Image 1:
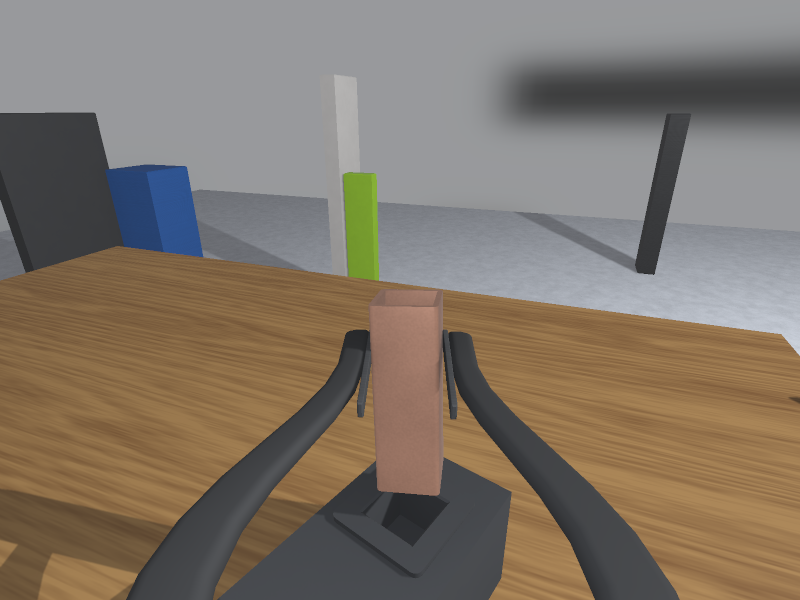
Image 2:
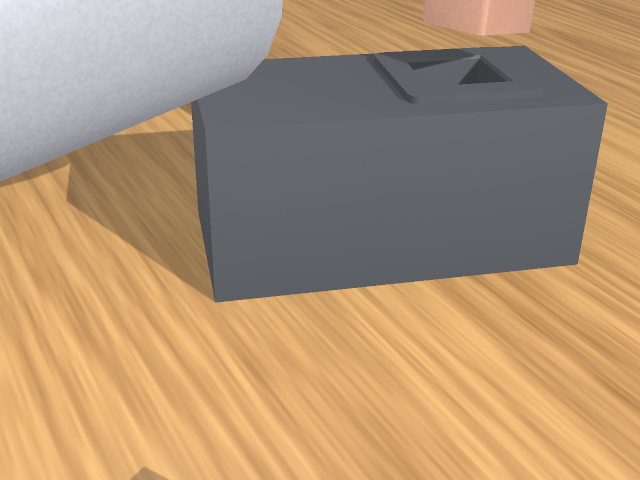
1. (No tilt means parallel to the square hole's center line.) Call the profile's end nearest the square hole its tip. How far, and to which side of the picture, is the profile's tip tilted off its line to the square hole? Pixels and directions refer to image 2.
3° to the left

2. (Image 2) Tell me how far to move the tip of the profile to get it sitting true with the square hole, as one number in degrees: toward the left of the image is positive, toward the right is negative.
-3°

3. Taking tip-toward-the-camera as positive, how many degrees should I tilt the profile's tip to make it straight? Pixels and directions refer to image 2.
-8 degrees

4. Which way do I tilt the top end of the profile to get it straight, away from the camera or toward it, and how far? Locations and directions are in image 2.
Toward the camera, 8 degrees

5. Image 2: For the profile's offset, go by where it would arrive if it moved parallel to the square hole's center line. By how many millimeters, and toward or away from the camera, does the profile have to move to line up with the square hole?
2 mm toward the camera.

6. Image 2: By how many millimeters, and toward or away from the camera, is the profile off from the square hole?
2 mm away from the camera.

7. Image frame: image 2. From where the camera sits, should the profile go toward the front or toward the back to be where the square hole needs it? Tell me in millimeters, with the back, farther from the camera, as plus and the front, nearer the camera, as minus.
-2 mm

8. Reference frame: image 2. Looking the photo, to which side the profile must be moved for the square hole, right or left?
Left

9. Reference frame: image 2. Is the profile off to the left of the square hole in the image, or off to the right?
It's off to the right.

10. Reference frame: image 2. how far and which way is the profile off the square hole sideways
4 mm right
